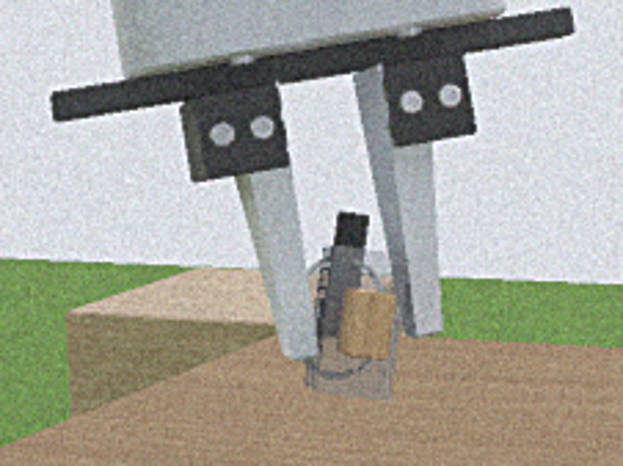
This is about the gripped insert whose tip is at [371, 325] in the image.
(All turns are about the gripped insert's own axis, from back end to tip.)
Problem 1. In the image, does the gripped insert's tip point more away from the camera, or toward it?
Toward

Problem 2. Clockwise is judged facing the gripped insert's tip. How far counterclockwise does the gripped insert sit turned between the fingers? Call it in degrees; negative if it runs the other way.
-18

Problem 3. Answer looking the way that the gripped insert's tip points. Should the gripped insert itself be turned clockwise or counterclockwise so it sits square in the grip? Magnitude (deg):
18 deg clockwise
